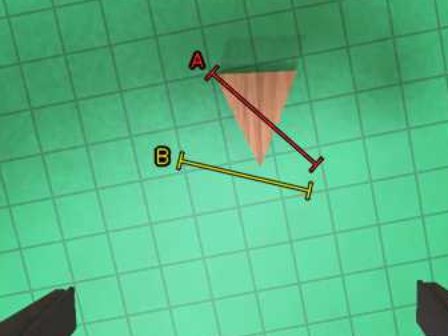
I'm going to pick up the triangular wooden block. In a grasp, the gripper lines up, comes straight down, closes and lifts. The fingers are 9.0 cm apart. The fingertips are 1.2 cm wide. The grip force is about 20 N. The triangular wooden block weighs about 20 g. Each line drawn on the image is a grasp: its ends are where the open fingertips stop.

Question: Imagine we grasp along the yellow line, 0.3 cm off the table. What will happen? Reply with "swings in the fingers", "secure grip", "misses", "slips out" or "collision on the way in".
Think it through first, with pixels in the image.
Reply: Open fingertips: [180, 160] and [309, 190]
Way in: clear.
Between the pads: nothing. They close 0.5 cm to the side of it.
Answer: misses
